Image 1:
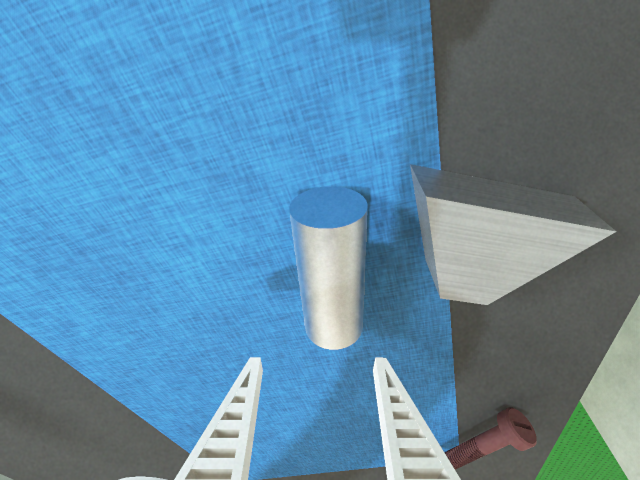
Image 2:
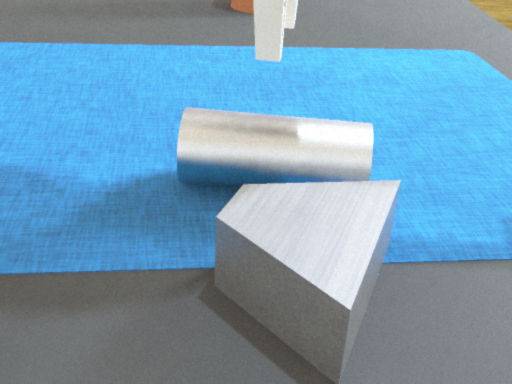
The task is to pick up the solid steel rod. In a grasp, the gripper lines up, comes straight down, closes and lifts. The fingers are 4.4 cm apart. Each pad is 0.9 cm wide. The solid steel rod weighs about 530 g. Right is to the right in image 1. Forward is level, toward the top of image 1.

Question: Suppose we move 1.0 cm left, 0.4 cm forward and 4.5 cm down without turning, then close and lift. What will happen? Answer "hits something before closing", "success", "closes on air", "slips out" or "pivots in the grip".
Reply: hits something before closing

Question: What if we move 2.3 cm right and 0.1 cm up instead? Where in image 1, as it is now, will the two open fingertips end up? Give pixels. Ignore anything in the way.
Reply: (319, 365) and (432, 365)

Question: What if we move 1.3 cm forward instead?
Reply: (257, 345) and (377, 345)

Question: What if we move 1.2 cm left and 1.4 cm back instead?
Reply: (237, 382) and (342, 382)

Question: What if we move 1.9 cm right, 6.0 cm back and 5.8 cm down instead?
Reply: (313, 333) and (382, 334)

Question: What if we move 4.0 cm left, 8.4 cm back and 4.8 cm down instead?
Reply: (224, 369) and (291, 369)

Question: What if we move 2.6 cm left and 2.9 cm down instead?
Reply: (212, 307) and (308, 307)

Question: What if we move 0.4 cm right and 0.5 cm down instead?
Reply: (274, 352) and (383, 352)

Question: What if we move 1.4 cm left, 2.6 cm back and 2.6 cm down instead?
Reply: (245, 345) and (333, 345)
